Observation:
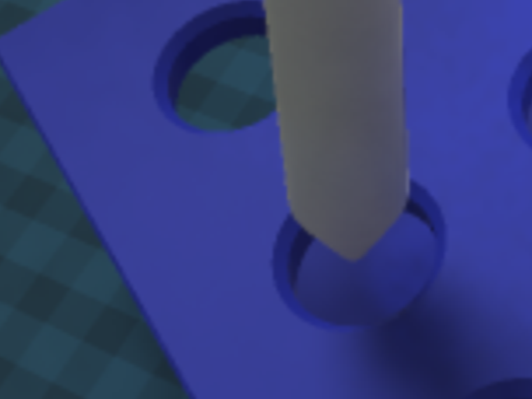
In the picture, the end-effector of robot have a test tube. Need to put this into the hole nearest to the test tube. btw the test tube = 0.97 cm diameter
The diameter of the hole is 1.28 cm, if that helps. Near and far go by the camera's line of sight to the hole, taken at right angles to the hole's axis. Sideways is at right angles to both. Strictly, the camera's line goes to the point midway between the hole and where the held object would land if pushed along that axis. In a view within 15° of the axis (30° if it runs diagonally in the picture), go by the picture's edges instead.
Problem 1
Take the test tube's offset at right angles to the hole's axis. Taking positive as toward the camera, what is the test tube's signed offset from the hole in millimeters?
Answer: +0.8 mm
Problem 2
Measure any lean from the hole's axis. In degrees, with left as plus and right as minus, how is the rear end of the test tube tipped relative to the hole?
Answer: -9°
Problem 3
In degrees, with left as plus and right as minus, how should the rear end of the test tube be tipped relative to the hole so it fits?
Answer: +9°
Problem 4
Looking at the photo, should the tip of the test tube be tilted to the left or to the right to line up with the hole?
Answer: To the right.
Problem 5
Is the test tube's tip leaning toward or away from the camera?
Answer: It's leaning away from the camera.
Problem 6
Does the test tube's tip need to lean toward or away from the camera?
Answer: It needs to lean toward the camera.
